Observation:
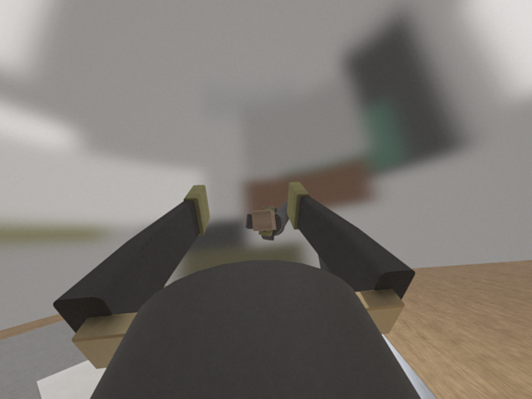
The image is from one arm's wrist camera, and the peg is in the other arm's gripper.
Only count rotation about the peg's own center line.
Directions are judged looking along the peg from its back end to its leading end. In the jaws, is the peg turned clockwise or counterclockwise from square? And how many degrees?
clockwise, 12°

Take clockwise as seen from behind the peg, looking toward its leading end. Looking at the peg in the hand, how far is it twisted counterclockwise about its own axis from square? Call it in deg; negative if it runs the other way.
-12

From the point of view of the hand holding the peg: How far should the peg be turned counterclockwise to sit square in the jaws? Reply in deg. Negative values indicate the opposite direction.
+12

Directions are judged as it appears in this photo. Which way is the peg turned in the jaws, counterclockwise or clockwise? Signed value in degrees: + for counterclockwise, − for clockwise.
+12
